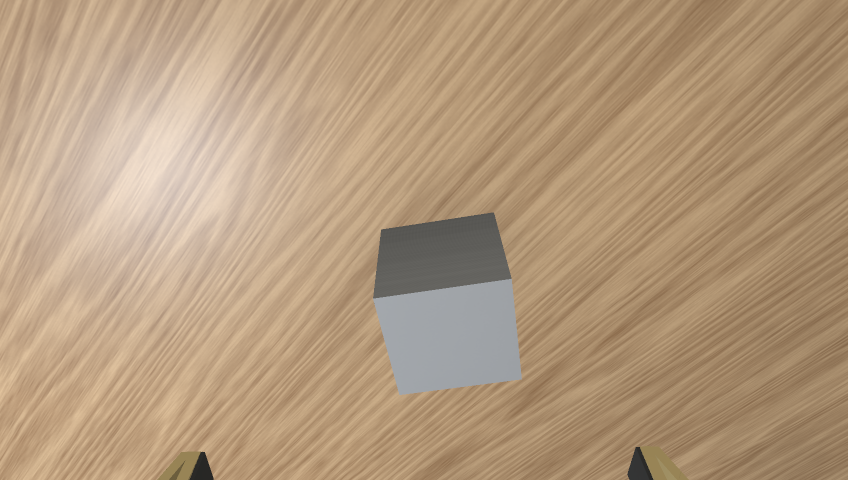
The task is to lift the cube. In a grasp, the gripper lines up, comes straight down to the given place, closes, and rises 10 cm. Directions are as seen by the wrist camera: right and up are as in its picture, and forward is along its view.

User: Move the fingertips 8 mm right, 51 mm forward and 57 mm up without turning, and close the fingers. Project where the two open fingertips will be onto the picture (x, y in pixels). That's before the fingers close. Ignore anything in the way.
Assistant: [306, 202] and [591, 200]

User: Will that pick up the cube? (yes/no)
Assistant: no
